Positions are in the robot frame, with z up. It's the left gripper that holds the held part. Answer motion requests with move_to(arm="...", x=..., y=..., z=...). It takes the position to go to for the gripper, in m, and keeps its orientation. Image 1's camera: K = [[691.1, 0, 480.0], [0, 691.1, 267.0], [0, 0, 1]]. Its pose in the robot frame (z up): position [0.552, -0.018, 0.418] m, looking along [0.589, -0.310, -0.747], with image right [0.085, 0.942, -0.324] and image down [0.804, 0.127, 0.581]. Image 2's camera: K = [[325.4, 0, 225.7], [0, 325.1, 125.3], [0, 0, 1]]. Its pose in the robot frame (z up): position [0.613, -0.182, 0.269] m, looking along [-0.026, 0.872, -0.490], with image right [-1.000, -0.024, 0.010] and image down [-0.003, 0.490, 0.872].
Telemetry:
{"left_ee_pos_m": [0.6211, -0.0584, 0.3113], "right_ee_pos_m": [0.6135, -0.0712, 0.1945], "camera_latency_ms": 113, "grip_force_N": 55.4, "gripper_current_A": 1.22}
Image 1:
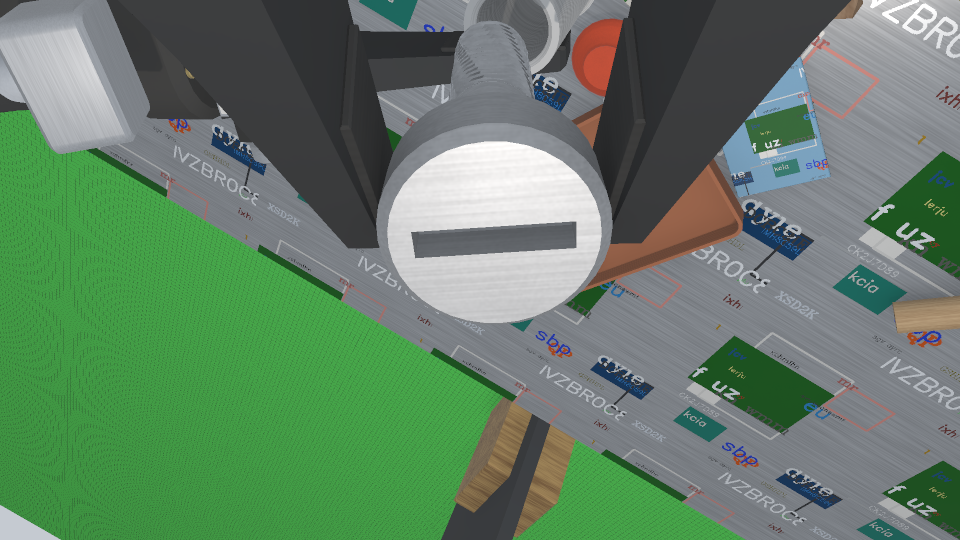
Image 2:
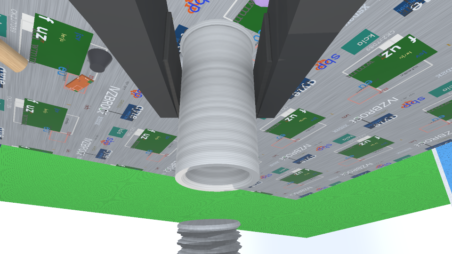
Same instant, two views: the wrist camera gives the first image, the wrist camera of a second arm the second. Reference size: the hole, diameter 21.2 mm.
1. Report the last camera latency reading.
113 ms

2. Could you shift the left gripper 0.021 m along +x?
move_to(arm="left", x=0.6421, y=-0.0584, z=0.3113)

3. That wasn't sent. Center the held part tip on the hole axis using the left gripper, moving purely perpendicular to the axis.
move_to(arm="left", x=0.6185, y=-0.0568, z=0.3113)
